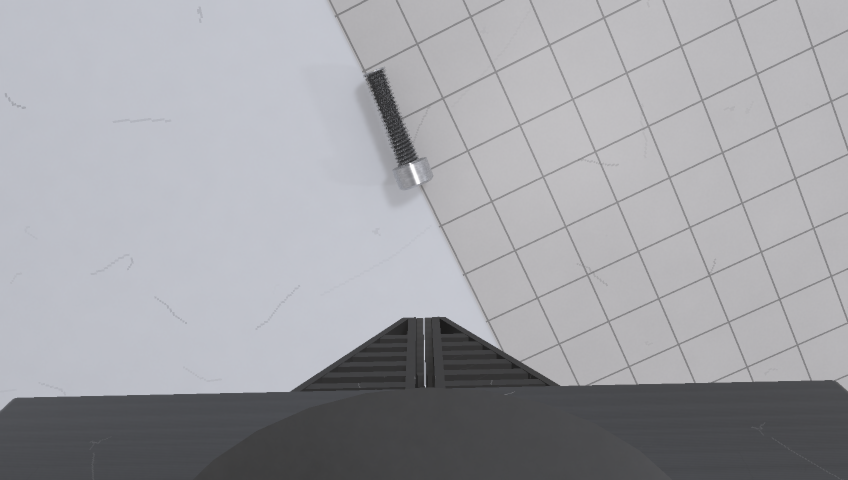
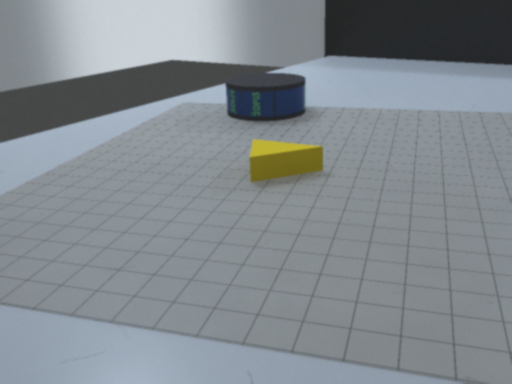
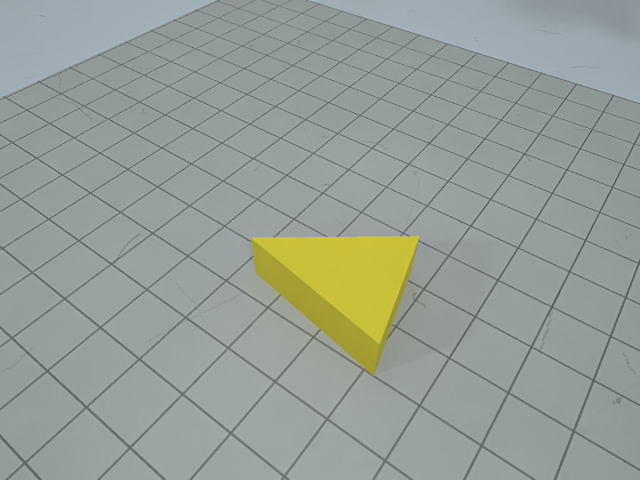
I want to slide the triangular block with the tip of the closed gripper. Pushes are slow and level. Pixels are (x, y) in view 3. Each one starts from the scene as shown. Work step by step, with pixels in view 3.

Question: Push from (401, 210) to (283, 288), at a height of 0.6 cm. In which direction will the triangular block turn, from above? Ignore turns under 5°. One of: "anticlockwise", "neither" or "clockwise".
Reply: Center of mass: (347, 286)
Looking along the push, its line passes 1.5 cm right of the center of mass.
Pushing on the right turns it counterclockwise.
Answer: anticlockwise

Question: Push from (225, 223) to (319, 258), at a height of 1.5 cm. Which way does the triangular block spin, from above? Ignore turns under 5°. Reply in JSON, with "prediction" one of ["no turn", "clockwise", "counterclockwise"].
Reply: Center of mass: (347, 286)
Looking along the push, its line passes 0.3 cm left of the center of mass.
The fingertip meets that side 63° from head-on, so it slides along it, and the force ends up right of the center of mass.
That turns it counterclockwise.
Answer: {"prediction": "counterclockwise"}

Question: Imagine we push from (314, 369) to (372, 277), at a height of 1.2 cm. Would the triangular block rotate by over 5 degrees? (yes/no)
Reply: Center of mass: (347, 286)
Looking along the push, its line passes 0.6 cm right of the center of mass.
Pushing on the right turns it counterclockwise.
Answer: yes

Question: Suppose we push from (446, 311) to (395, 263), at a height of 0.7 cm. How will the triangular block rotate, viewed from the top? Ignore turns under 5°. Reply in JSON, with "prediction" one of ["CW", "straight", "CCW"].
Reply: Center of mass: (347, 286)
Looking along the push, its line passes 2.1 cm right of the center of mass.
Pushing on the right turns it counterclockwise.
Answer: {"prediction": "CCW"}
